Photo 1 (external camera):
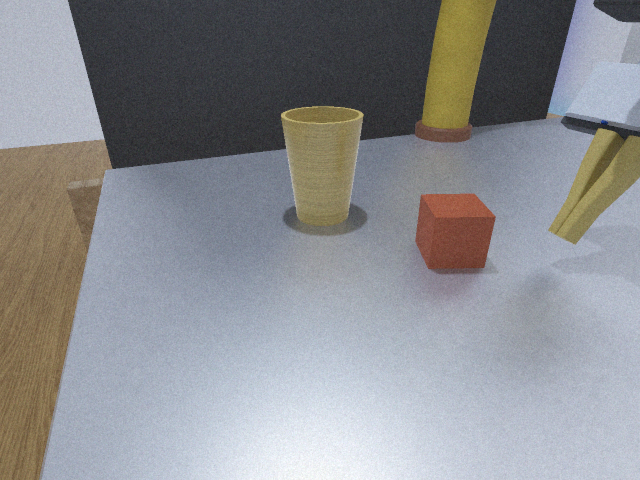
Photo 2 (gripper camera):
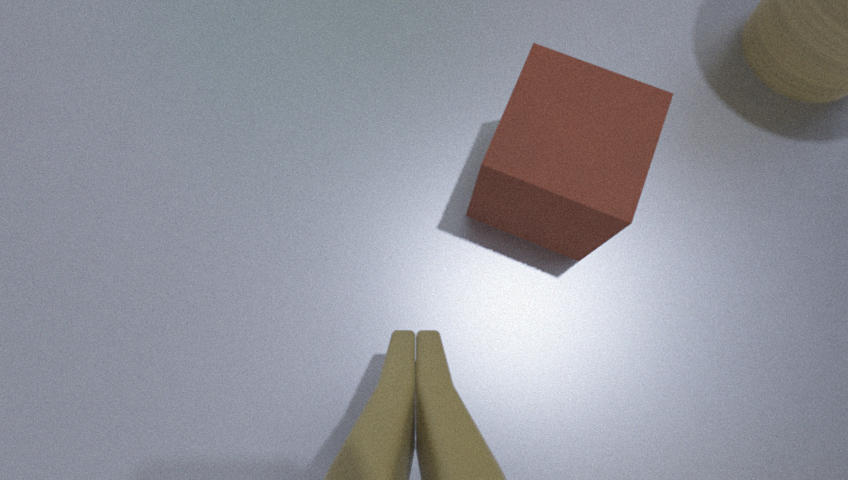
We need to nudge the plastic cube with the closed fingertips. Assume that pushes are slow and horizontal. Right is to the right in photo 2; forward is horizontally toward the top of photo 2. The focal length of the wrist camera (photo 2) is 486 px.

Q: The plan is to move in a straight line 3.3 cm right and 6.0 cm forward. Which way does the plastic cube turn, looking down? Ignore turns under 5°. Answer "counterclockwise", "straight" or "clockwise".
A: clockwise

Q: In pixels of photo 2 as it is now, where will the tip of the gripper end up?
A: (517, 177)

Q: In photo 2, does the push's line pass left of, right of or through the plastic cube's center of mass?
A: Left of it

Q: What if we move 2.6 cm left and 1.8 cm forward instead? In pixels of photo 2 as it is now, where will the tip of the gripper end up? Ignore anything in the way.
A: (329, 301)

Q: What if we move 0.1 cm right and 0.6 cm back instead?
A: (417, 385)
